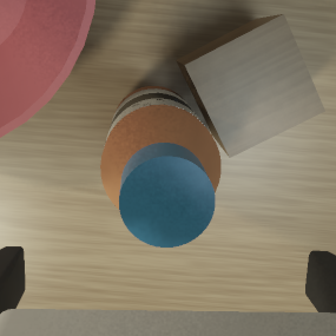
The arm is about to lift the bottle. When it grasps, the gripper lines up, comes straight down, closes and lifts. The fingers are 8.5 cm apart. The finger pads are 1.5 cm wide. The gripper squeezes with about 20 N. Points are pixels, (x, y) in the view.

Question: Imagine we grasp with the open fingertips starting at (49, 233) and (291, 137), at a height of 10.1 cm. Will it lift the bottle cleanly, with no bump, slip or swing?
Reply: Yes
